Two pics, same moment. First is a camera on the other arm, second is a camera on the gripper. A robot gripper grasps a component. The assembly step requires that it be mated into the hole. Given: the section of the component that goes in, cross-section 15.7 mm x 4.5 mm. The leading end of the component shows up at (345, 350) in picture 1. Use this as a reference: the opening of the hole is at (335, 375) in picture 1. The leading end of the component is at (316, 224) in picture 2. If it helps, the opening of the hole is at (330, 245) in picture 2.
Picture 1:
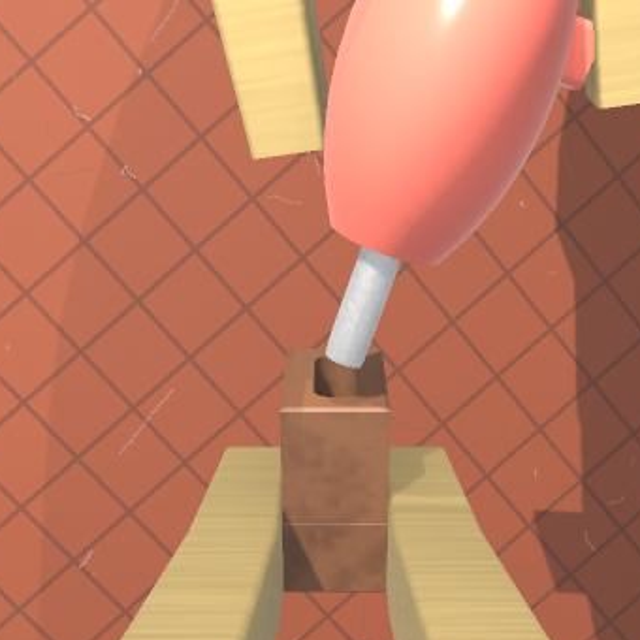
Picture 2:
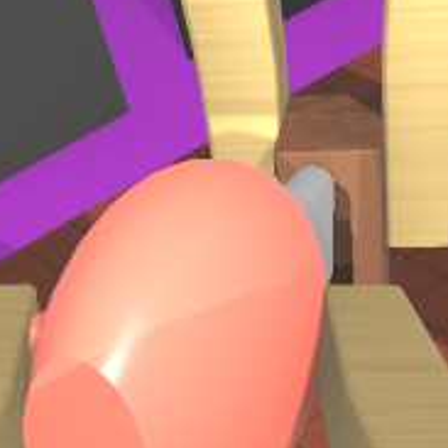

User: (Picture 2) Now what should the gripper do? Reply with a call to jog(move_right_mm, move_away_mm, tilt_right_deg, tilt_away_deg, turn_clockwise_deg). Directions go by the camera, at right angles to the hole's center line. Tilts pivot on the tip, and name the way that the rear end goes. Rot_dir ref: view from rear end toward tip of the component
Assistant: jog(2.1, 4.2, 18, -7, -4)
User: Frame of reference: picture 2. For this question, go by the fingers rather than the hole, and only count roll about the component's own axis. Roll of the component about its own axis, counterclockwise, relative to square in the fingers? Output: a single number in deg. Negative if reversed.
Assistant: +3
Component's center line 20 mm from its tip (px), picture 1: (405, 185)
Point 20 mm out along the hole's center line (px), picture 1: (335, 211)
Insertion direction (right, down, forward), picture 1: [0.00, 0.92, 0.40]
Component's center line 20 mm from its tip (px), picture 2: (242, 301)
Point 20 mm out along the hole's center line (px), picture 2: (320, 315)
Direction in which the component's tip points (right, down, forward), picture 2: [0.47, -0.44, 0.77]
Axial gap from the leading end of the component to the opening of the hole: 5 mm
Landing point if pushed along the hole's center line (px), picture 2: (318, 210)
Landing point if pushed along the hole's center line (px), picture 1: (345, 387)
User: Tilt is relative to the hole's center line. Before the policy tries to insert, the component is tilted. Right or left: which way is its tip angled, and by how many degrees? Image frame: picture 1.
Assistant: Left, 19 degrees
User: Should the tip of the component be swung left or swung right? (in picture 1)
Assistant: It should be swung right.
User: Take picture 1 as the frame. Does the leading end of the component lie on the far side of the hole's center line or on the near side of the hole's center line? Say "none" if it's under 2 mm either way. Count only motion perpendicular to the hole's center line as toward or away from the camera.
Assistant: Near side
